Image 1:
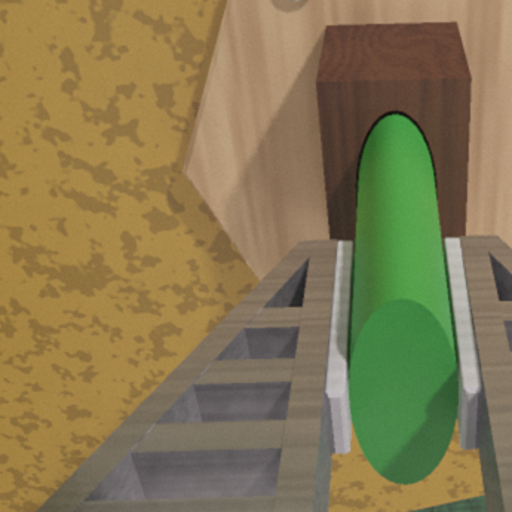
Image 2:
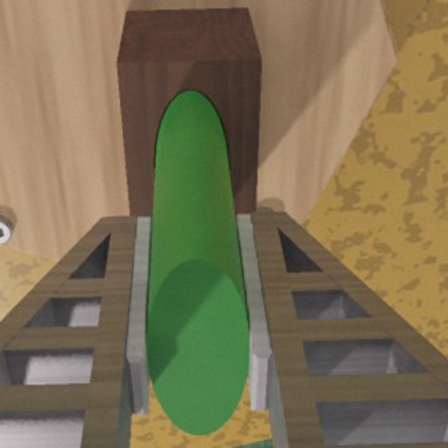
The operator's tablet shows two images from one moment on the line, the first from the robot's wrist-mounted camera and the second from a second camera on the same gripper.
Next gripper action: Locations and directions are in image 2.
It's lined up and straight, so guide it straight in.
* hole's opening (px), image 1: (396,197)
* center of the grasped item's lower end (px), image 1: (396,199)
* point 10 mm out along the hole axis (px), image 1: (398,235)
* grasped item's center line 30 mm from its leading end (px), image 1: (401,336)
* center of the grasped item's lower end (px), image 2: (192,170)
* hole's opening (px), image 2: (192,171)
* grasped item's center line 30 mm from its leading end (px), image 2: (196,296)
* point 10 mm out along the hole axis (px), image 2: (193,206)
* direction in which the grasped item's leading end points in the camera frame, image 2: [-0.02, -0.55, 0.84]
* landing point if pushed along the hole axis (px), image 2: (192,169)
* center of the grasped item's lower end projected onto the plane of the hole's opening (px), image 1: (396,198)
